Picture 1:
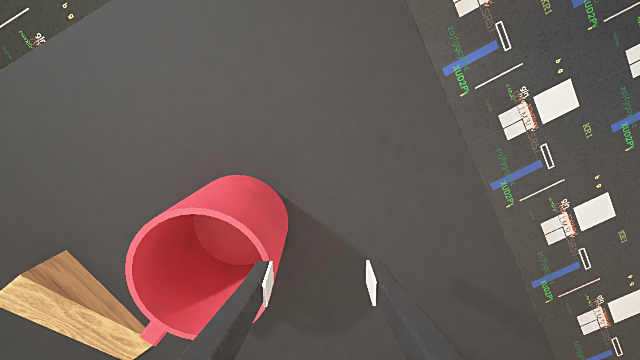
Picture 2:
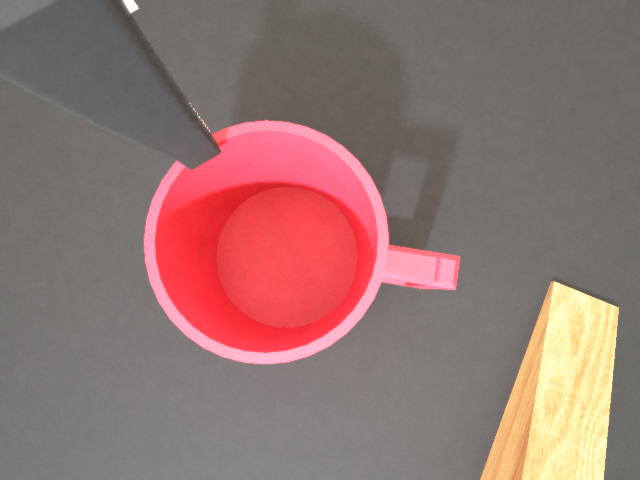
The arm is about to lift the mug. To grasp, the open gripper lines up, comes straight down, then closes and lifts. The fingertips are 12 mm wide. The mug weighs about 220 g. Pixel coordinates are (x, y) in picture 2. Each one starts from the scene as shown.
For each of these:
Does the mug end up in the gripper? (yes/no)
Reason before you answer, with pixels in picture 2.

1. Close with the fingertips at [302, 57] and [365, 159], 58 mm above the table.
Way in: clear.
Between the pads: nothing. They close 4 mm to the side of it.
Answer: no

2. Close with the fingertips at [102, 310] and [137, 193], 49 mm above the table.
Way in: clear.
Between the pads: nothing. They close 17 mm to the side of it.
Answer: no

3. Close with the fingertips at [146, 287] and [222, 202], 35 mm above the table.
Way in: a finger hits the mug at [176, 163].
Answer: no

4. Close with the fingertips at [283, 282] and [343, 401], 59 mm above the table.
Way in: clear.
The fingers overlap it by 27 mm from their tips.
Width at the pads: 4 mm
Once gripped, the pads press on it head-on.
Weight: about 220 g
Center of mass: [294, 253], 35 mm horizontally from the middle of where it's gripped
The pads can hold that.
Answer: yes

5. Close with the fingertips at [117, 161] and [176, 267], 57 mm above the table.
Way in: a finger hits the mug at [156, 259].
Answer: no
